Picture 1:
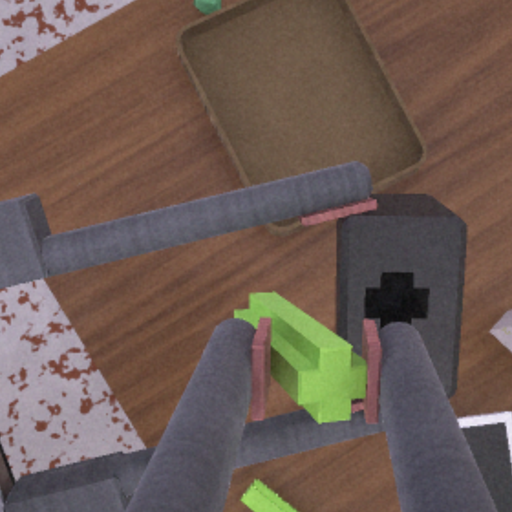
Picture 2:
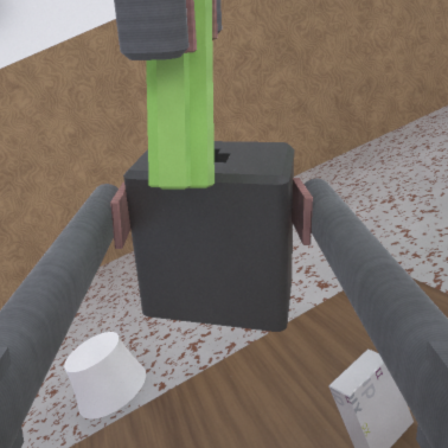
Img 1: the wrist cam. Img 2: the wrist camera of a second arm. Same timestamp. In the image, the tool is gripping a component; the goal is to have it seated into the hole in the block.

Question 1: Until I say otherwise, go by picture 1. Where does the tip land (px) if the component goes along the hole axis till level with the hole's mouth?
(263, 314)

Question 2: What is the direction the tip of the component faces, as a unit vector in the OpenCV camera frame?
[-0.30, -0.23, 0.93]

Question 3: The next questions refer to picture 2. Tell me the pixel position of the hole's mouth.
(202, 157)

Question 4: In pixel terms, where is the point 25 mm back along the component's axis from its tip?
(180, 79)

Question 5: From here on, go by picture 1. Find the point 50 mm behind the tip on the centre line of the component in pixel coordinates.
(333, 382)

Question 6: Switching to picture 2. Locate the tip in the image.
(182, 186)

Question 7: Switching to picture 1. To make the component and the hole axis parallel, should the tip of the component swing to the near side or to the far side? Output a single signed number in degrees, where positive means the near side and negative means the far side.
+1

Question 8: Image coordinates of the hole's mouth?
(396, 303)

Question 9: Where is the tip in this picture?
(261, 320)

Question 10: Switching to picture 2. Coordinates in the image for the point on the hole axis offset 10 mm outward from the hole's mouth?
(200, 125)

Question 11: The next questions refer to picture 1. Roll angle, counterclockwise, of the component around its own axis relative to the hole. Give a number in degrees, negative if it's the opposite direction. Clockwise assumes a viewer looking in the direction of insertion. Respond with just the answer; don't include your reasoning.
-1

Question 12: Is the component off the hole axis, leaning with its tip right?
no

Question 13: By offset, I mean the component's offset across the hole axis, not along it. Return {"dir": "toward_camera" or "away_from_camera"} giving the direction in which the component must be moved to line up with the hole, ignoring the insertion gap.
{"dir": "toward_camera"}

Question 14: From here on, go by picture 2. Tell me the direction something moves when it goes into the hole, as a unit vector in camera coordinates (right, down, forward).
[0.07, 0.92, 0.39]

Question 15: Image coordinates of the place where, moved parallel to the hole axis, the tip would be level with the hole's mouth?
(183, 206)
